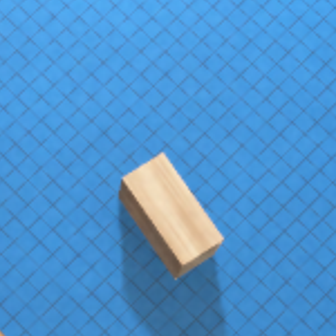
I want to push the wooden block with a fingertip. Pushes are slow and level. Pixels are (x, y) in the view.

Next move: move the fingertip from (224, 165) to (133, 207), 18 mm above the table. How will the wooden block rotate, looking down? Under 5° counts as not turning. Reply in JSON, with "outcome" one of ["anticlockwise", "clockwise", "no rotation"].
{"outcome": "anticlockwise"}

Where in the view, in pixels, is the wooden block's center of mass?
(169, 217)
